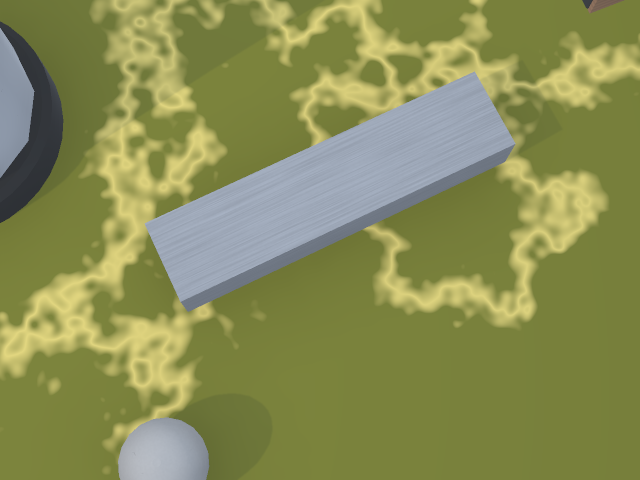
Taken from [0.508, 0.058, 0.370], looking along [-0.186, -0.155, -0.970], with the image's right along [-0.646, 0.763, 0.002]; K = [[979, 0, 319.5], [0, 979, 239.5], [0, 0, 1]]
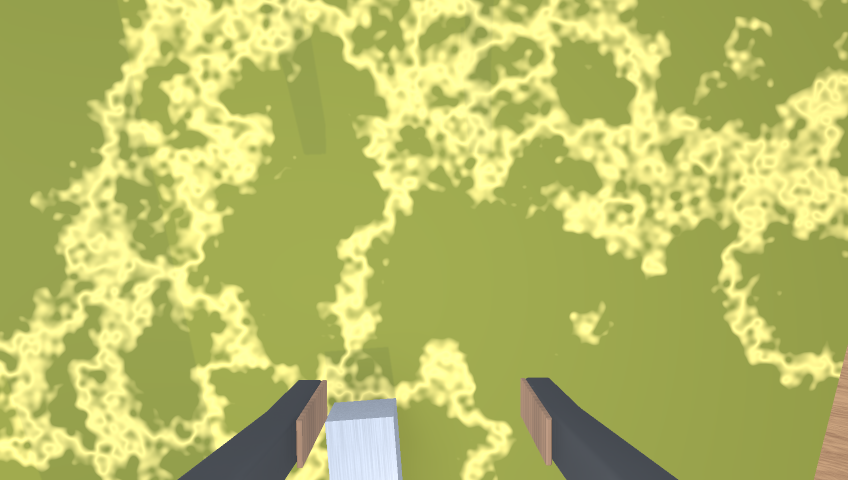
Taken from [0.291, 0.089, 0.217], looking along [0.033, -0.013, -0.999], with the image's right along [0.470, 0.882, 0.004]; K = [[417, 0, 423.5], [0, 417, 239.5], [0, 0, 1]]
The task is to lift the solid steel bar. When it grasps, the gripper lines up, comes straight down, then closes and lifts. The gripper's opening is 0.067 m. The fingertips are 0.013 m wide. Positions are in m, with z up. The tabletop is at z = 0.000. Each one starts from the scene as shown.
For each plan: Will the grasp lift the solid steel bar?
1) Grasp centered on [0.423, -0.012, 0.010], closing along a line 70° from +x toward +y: Yes.
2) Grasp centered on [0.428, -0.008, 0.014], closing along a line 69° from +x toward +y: Yes.
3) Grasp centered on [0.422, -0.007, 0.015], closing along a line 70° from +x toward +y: Yes.
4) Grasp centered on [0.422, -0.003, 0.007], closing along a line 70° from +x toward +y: Yes.
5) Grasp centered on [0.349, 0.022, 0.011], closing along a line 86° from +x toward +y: No.
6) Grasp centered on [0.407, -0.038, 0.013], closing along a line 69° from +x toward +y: No.
